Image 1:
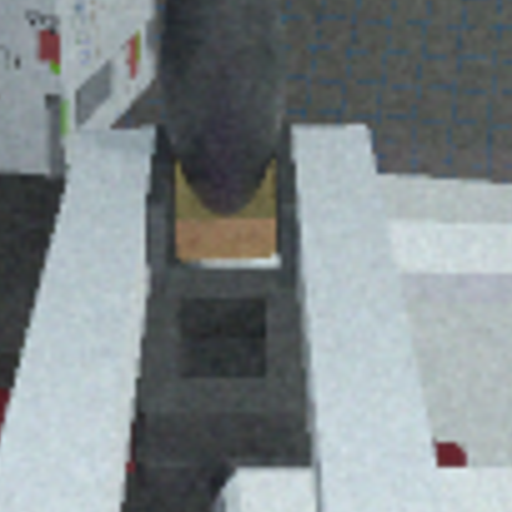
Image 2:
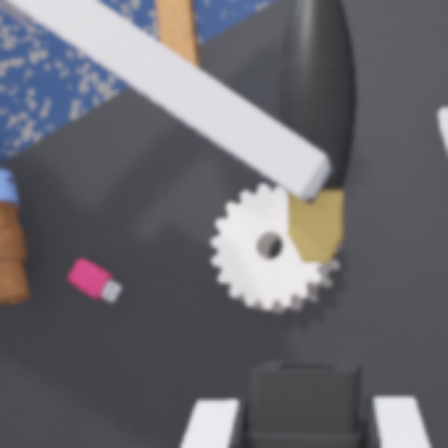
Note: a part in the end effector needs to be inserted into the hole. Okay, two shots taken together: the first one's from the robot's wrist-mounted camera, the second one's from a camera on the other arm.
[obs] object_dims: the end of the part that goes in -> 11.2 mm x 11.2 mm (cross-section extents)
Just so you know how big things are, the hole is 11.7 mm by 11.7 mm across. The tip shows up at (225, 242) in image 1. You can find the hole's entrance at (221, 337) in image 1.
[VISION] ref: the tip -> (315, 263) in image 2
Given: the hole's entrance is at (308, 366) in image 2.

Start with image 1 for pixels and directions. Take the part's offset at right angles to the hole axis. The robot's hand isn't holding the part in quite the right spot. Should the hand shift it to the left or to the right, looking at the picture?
It should shift it to the left.

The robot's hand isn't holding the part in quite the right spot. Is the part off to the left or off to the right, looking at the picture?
It's off to the right.

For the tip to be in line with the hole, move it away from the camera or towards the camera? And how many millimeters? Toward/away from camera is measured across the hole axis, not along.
1.5 mm towards

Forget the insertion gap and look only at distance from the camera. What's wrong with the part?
Too far from the camera.
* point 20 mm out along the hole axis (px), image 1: (217, 261)
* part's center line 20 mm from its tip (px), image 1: (224, 151)
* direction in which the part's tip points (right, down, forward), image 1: [0.01, 0.63, 0.77]
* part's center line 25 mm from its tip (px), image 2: (316, 143)
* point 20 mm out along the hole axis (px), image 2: (309, 272)
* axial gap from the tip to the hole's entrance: 21.8 mm
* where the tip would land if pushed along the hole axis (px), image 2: (315, 367)
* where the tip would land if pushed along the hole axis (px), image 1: (228, 326)

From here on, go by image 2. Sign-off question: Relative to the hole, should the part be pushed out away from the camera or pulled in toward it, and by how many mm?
Out away from the camera, 1.1 mm

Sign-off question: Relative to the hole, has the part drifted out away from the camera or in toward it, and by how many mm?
In toward the camera, 1.1 mm
